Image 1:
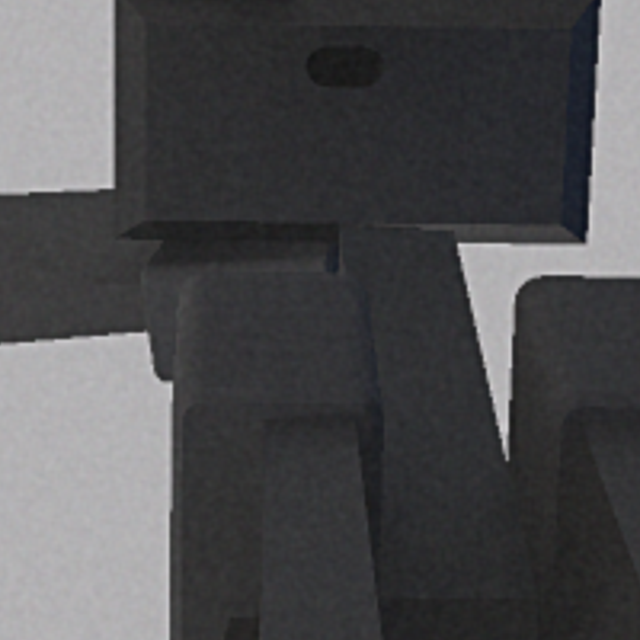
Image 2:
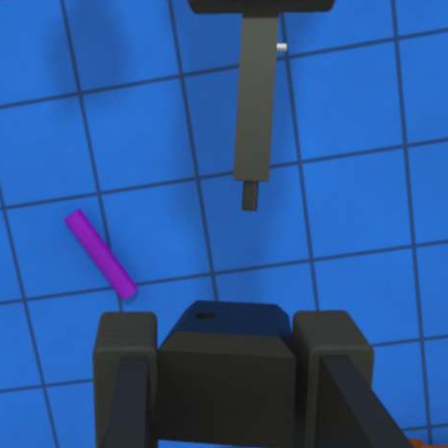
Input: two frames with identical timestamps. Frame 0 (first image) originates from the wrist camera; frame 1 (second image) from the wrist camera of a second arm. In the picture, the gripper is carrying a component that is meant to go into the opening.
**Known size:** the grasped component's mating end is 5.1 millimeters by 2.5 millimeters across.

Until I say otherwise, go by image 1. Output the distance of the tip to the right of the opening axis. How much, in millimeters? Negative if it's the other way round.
+1
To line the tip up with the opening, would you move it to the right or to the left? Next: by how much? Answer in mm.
left, 1 mm
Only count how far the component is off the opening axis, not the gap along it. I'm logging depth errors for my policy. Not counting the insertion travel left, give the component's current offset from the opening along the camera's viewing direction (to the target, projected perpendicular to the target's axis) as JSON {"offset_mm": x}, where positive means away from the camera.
{"offset_mm": 7}
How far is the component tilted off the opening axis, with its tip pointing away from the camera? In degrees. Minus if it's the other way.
-1.5
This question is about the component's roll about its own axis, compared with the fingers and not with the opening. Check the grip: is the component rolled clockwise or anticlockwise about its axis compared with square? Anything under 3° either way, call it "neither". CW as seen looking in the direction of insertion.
neither
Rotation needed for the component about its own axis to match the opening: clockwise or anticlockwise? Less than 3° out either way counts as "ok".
ok
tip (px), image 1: (390, 241)
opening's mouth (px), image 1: (344, 67)
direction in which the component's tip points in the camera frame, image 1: [-0.01, -0.29, 0.96]
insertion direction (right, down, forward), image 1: [-0.01, -0.27, 0.96]
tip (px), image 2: (249, 210)
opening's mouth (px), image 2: (205, 315)
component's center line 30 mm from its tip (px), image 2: (260, 30)
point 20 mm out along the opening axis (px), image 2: (208, 197)
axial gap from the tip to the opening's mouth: 18 mm
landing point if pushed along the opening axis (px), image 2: (245, 315)
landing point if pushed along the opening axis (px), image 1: (376, 155)
